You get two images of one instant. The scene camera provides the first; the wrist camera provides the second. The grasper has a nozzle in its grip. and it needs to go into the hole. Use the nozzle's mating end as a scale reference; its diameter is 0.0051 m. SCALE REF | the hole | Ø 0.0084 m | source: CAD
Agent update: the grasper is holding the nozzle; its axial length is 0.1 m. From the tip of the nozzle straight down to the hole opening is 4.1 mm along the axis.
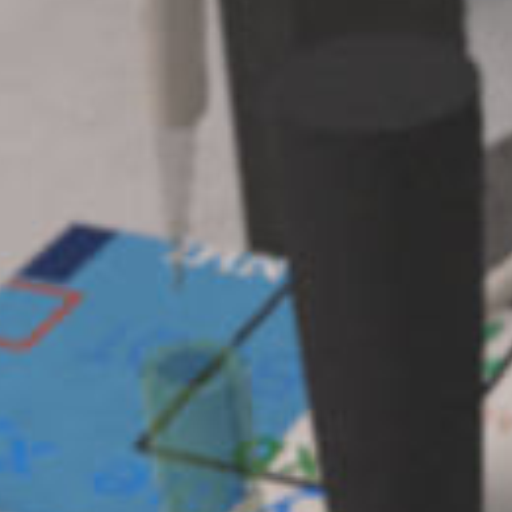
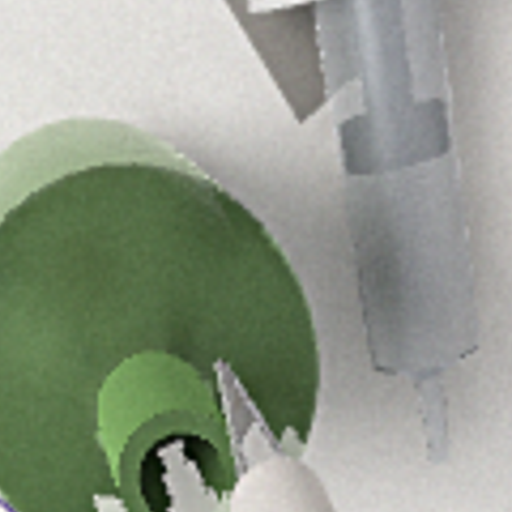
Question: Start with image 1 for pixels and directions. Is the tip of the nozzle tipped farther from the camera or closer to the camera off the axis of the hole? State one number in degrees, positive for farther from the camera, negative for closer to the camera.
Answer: 9

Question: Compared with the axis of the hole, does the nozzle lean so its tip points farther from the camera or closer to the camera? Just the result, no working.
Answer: farther

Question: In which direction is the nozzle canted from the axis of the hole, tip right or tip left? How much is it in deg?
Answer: left, 5 deg

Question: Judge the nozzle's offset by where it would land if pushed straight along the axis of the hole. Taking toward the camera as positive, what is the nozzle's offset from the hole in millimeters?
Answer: -11 mm

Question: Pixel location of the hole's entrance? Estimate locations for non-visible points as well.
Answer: [193, 367]

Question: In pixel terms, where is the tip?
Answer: [178, 290]

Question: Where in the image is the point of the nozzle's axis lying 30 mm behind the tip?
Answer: [173, 83]

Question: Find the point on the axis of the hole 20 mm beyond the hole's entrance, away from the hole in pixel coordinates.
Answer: [172, 218]

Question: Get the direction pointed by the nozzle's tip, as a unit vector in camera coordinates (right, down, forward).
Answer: [-0.07, 0.72, 0.69]

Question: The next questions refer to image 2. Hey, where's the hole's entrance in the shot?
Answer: [182, 479]

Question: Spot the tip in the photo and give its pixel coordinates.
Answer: [221, 366]

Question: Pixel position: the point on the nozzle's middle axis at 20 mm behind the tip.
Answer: [262, 467]

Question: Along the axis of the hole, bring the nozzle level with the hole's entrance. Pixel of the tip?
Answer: [215, 356]

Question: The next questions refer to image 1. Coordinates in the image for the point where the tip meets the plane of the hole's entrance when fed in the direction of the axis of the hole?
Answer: [182, 319]
